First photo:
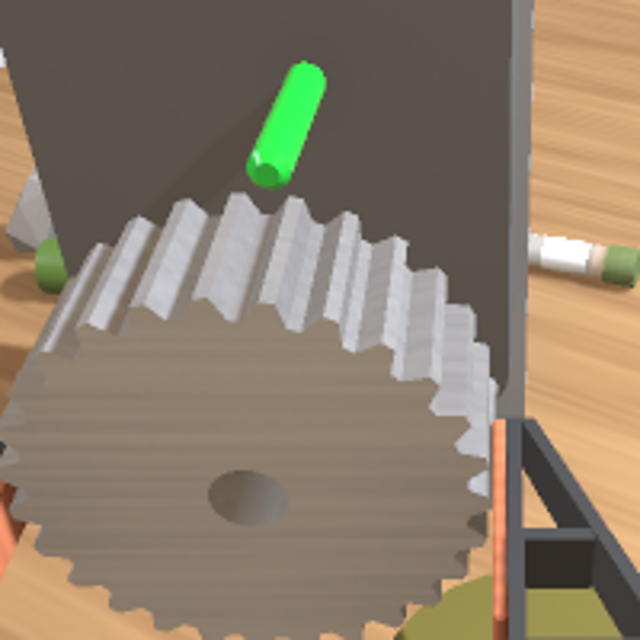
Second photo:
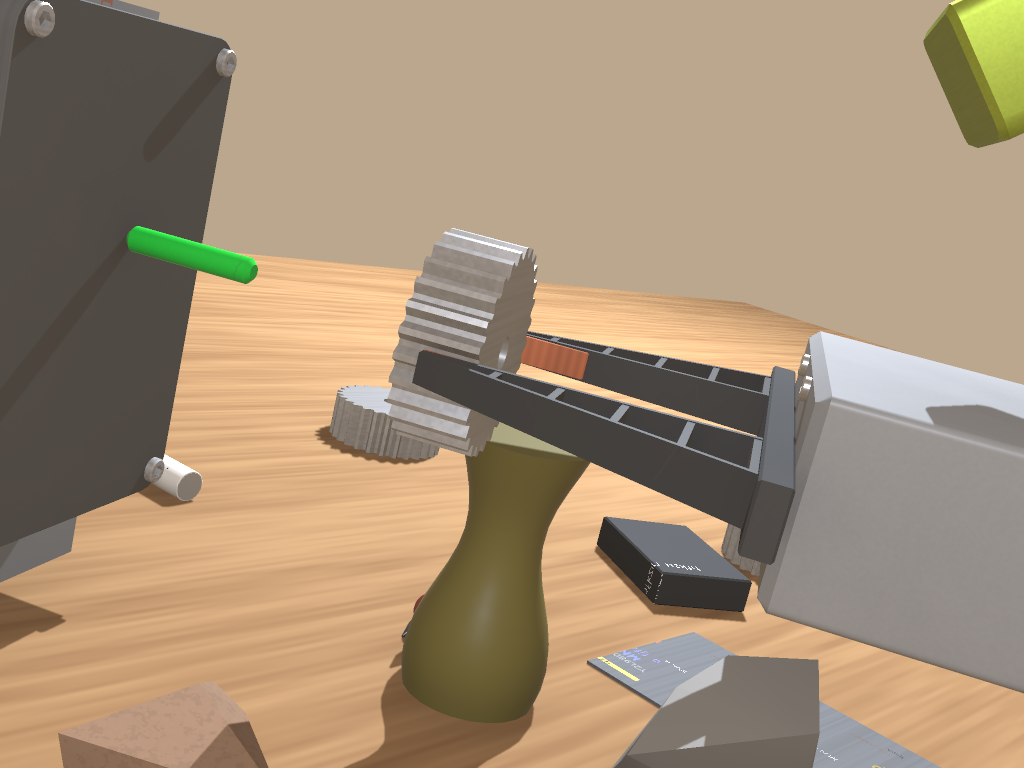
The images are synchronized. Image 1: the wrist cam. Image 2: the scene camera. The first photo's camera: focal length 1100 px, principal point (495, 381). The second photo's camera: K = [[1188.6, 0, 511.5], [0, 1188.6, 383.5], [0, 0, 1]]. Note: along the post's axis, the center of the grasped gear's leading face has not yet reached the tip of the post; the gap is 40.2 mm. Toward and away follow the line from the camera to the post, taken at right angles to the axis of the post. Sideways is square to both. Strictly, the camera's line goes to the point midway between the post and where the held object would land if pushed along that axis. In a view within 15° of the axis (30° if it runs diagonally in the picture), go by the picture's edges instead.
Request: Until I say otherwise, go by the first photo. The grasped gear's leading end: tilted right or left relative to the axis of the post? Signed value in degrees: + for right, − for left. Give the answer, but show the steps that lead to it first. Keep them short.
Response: Leading end at (276, 384)
10 mm back along its center line: (261, 446)
If it were straight, that would be at (257, 446)
The difference has a component of 4.1 px right
At about 9.88 px/mm, that's 4.1 / 9.88 = 0.4 mm
Its rear end leans asin(0.4 / 10) = 2° that way, so its leading end points left
Final answer: -2
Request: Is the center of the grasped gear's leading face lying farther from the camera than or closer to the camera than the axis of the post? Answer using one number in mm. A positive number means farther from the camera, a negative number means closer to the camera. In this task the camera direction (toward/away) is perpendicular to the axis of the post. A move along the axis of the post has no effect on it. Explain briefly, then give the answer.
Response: The first photo: leading end at (276, 384), post at (266, 174)
The second photo: leading end at (429, 332), post at (253, 272)
Let g be the gap along the axis, d the offset away from the first photo's camera, and s the offset to the right in the first photo
s ≈ 9.6 mm
In the first photo it looks 20.5 mm out along the axis: 0.52 g + 0.85 d - 0.05 s = 20.5
In the second photo it looks 40.2 mm out along the axis: 0.9 g - 0.1 d + 0.43 s = 40.2
Solving: g = 40.1 mm, d = 0.2 mm
Final answer: 0.2
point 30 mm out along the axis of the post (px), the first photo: (213, 300)
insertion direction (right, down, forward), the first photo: [0.04, -0.63, 0.78]
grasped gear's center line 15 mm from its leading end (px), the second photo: (492, 350)
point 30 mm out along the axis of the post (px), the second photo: (376, 307)
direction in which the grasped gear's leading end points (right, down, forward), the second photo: [-0.95, -0.27, 0.18]
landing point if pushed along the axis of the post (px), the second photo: (269, 286)
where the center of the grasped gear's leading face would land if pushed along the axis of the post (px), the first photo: (333, 201)
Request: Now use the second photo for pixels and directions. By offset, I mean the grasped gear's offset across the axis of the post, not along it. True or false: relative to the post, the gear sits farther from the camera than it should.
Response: True
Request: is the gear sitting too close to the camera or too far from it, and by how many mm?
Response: too far from the camera, 9.4 mm
